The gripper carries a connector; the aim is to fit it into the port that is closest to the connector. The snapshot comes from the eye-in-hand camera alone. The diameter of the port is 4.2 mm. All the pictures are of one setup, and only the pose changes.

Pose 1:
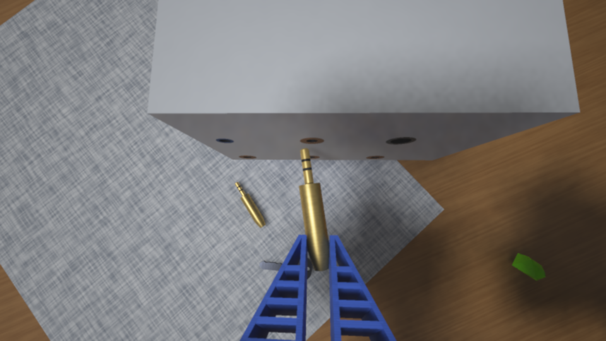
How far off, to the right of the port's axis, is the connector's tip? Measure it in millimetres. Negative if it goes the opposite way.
-2.9
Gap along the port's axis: 1.5 mm

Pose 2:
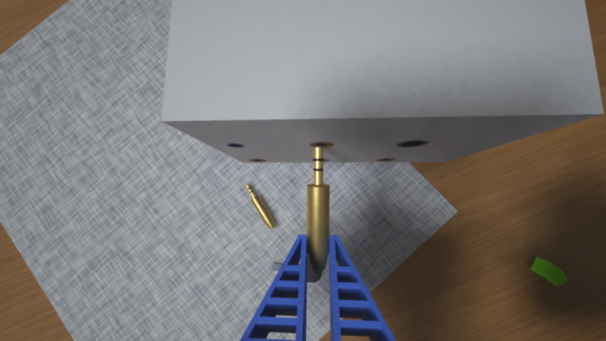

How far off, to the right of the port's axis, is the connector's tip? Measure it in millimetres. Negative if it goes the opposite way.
-1.2
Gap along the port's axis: 1.0 mm

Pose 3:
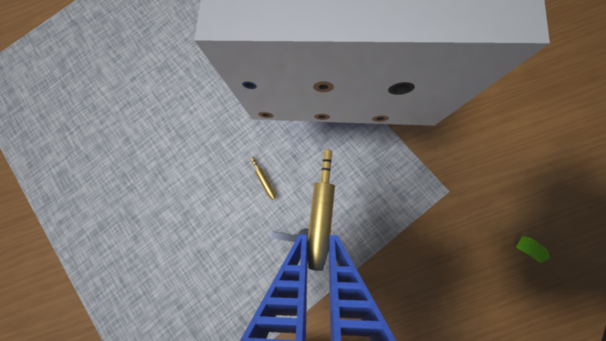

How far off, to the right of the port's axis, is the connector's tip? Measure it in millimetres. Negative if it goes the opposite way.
+3.1
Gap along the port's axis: 27.1 mm

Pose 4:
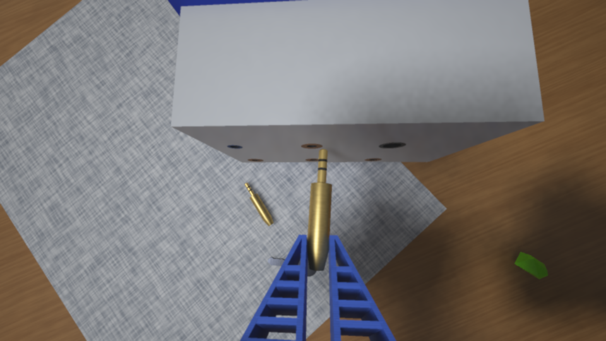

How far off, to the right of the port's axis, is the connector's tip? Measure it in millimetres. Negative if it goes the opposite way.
+4.7
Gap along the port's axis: 1.5 mm

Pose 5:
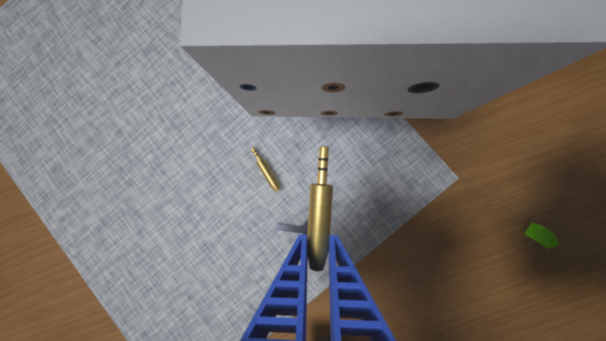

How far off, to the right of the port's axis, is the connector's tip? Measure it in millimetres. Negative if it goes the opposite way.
-2.8
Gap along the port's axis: 21.7 mm

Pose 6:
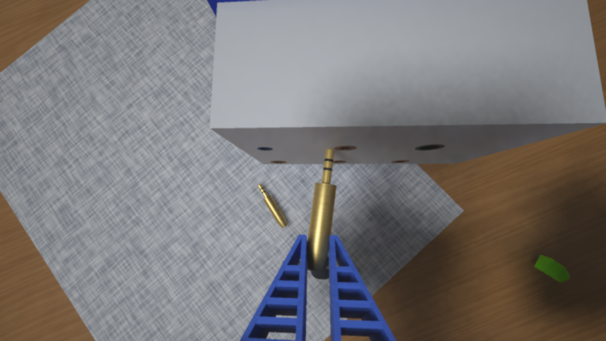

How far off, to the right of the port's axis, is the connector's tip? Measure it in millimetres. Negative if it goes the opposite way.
-5.9
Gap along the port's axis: 0.3 mm

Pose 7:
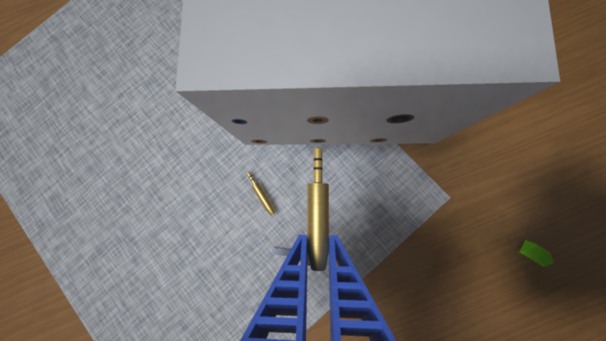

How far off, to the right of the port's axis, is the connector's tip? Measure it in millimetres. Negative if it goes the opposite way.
0.0
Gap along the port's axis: 11.2 mm

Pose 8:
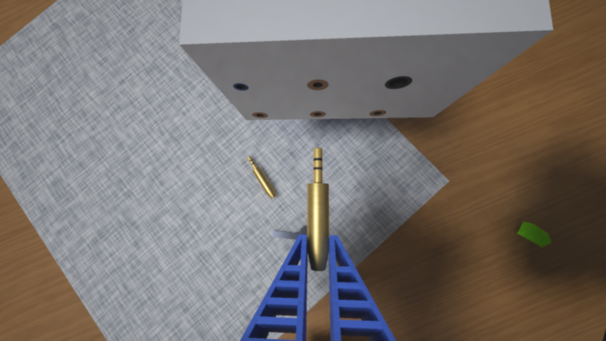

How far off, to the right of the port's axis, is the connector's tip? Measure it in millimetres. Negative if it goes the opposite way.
0.0
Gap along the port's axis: 26.1 mm
